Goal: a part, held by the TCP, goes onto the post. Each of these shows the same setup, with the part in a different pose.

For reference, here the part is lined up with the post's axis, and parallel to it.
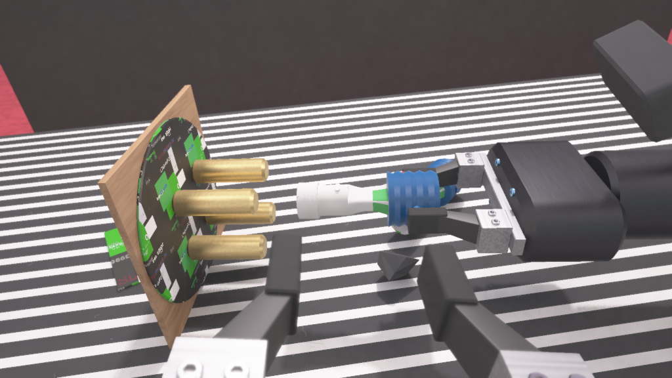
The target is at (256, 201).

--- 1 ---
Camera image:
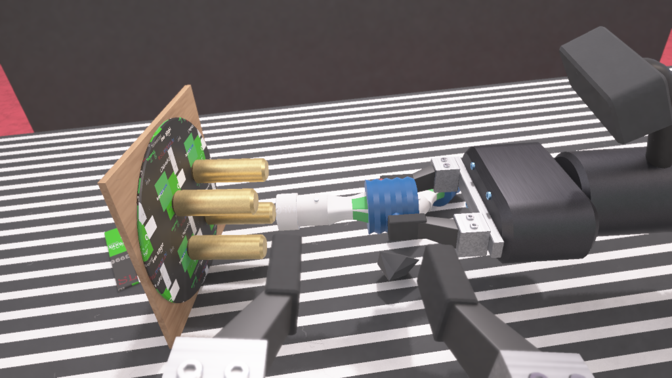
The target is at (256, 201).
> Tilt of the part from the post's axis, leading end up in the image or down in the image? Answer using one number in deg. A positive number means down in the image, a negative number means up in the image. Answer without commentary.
2.5

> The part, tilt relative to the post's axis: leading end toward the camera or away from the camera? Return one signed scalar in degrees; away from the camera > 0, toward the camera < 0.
-3.2

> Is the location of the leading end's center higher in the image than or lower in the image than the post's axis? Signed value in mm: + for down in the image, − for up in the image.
7

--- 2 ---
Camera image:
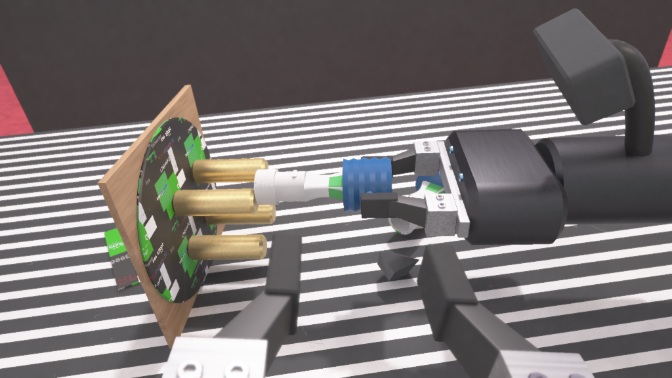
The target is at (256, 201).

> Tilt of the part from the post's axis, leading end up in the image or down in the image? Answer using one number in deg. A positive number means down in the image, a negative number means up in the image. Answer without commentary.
0.0

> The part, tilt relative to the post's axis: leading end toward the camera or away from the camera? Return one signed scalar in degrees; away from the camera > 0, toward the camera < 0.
0.0

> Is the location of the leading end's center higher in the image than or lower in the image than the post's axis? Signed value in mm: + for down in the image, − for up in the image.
-10

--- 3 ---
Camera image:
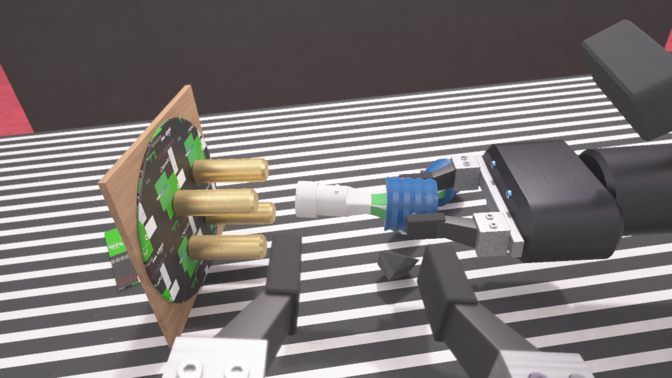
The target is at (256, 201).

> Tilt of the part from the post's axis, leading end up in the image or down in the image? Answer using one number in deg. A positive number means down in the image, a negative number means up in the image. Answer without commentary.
-4.2

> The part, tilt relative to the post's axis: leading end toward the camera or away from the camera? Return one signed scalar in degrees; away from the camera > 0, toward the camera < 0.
-0.3

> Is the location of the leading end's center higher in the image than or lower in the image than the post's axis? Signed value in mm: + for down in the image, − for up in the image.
-1

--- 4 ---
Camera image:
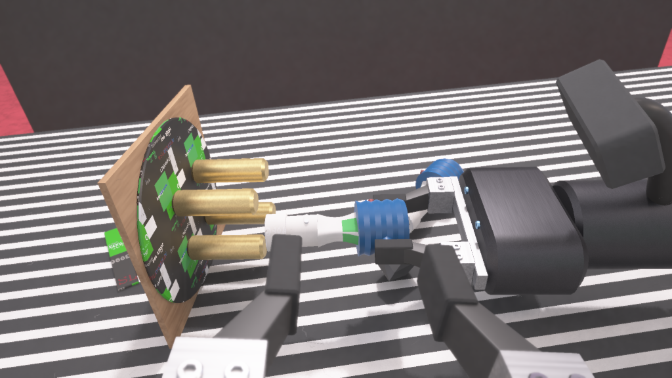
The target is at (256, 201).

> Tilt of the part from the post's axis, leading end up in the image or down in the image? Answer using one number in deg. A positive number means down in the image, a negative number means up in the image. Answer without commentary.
1.9

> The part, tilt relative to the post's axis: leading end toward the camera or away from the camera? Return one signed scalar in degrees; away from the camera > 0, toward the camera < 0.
-6.1

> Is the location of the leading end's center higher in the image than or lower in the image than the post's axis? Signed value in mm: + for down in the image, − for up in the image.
20

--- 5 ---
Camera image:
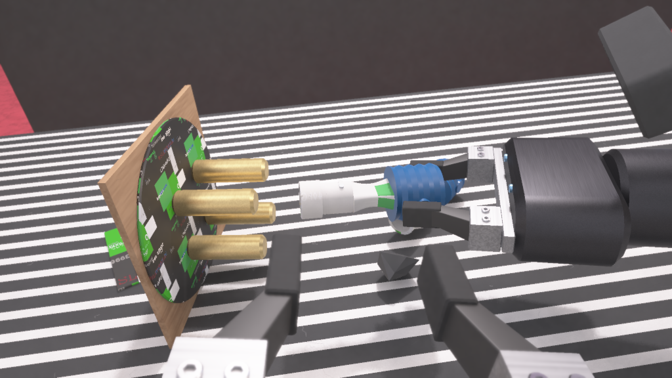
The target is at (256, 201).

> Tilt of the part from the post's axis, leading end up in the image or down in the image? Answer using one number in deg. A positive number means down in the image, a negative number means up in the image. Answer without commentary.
3.1

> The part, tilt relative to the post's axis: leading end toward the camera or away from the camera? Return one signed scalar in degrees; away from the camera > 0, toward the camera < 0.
-11.1

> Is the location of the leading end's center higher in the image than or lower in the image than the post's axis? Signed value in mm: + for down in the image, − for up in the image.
0

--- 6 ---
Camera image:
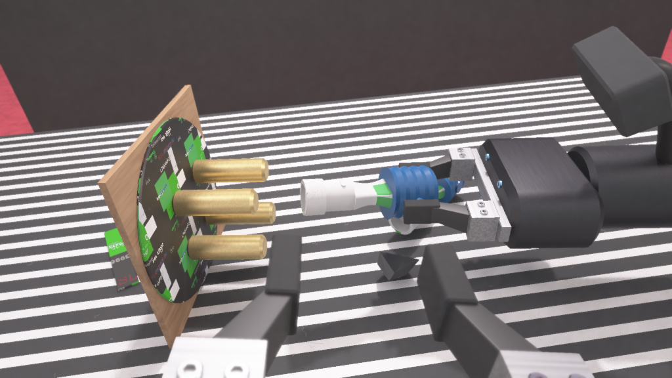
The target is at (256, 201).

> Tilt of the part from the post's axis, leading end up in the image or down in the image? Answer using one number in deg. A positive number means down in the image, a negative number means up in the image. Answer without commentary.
2.0

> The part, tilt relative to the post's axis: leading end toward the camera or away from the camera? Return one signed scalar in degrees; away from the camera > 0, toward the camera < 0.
-18.1

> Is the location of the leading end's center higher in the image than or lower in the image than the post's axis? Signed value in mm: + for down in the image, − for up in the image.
-2

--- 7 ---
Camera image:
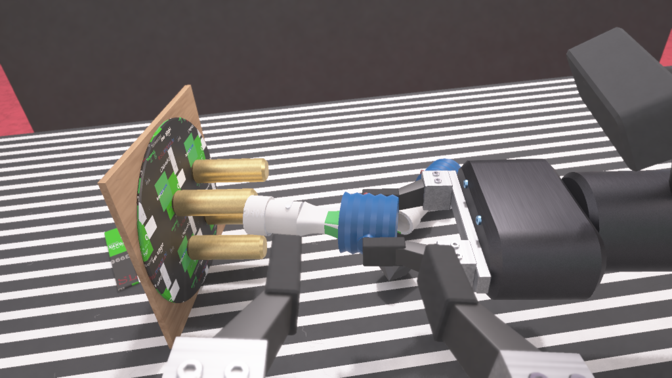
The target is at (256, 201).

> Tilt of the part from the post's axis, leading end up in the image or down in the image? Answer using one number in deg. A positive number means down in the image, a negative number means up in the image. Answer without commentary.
-5.2

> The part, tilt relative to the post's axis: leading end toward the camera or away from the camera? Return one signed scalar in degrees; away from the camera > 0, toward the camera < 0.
6.0

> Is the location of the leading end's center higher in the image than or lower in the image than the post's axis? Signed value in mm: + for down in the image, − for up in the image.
8
